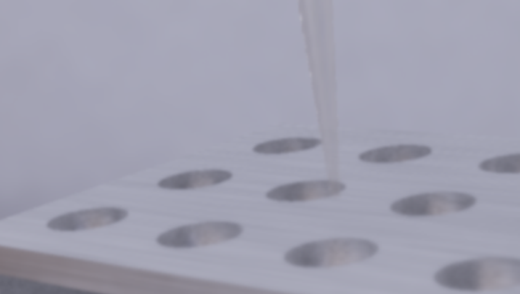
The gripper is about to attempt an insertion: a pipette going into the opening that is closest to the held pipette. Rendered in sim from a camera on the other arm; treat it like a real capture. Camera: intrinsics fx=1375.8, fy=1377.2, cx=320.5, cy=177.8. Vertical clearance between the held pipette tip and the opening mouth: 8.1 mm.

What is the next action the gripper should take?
It's lined up and straight, so guide it straight in.
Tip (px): [335, 196]
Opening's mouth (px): [331, 252]
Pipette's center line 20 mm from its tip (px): [320, 51]
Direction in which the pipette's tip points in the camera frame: [0.10, 0.96, 0.24]
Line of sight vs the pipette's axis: 75°
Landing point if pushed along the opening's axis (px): [341, 254]
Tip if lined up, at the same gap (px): [325, 195]
